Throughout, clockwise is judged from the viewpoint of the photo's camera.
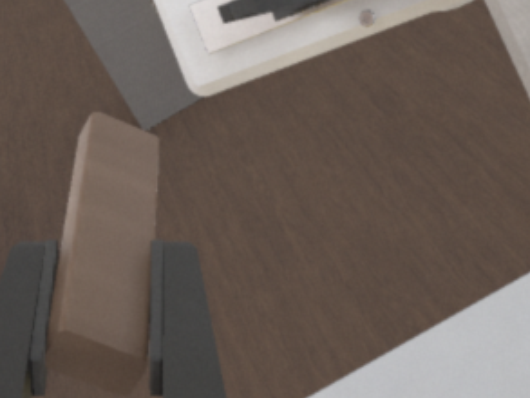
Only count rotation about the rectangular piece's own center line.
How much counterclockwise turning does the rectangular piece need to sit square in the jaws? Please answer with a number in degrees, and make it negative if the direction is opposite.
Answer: 26
